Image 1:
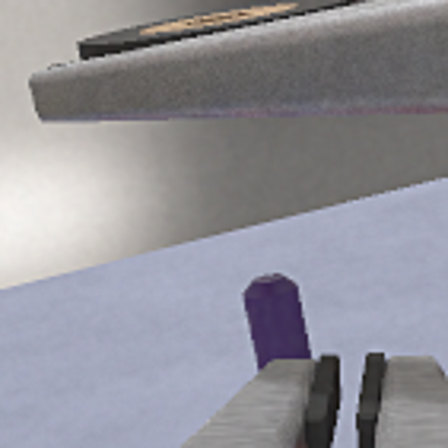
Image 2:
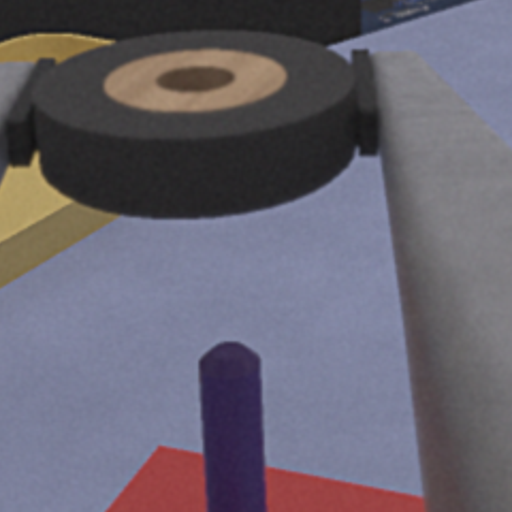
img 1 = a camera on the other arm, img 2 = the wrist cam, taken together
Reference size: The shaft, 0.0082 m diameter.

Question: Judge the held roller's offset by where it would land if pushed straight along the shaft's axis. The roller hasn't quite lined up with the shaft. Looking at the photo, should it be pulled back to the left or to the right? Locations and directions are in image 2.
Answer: It should be pulled back to the right.

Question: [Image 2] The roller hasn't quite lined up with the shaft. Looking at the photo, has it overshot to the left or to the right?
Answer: It has overshot to the left.

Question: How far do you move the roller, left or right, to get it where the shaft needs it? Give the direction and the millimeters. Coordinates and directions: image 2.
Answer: 2.4 mm right

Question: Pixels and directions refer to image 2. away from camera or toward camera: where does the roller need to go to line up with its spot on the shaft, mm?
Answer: away from camera, 1.7 mm

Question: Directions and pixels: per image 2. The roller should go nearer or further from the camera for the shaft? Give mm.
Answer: Further, 1.7 mm.
